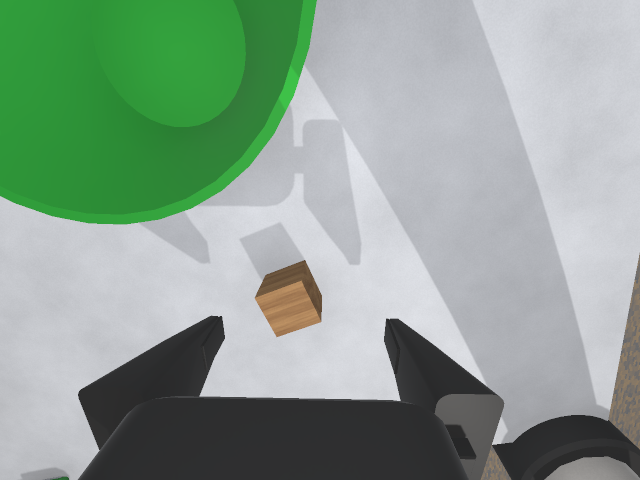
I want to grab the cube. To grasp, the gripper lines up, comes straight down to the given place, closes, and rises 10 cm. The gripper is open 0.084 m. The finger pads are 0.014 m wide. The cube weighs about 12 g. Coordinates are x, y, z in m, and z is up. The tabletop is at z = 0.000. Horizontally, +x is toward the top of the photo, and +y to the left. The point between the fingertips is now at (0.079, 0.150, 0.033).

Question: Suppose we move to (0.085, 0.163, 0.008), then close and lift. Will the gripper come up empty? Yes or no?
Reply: No
